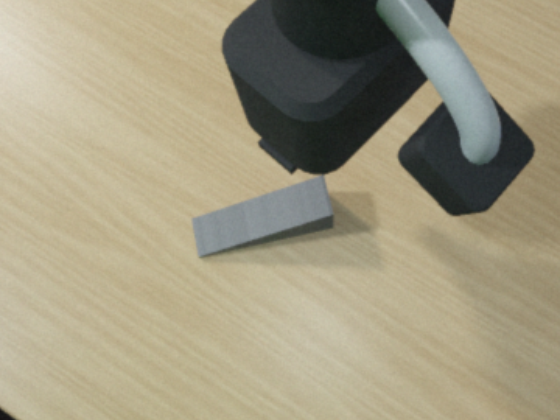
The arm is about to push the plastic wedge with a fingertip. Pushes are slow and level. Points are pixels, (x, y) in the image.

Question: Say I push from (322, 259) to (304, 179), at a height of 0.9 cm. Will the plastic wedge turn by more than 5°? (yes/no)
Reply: yes
